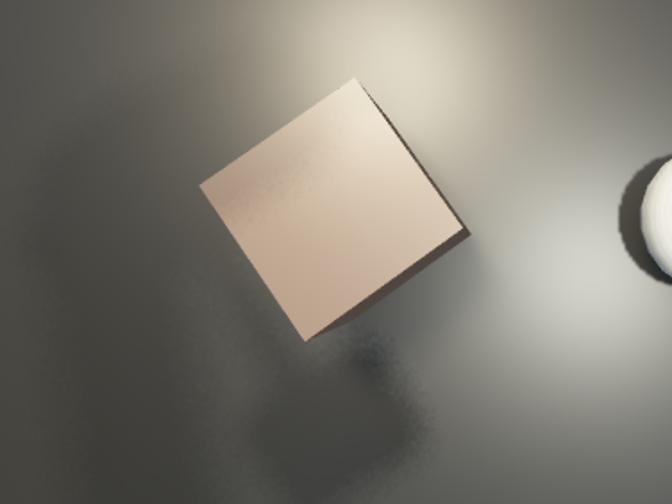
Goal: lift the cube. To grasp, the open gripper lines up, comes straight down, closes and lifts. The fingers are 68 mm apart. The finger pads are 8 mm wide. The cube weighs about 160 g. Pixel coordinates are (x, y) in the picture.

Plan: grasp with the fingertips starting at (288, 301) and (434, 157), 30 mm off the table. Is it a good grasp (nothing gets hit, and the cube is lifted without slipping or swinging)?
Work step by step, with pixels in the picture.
Way in: clear.
The fingers overlap it by 26 mm from their tips.
Width at the pads: 57 mm
Once gripped, the pads press on it about 10° from head-on.
Weight: about 160 g
Center of mass: (352, 213), 7 mm horizontally from the middle of where it's gripped
The pads can hold that.
Answer: Yes
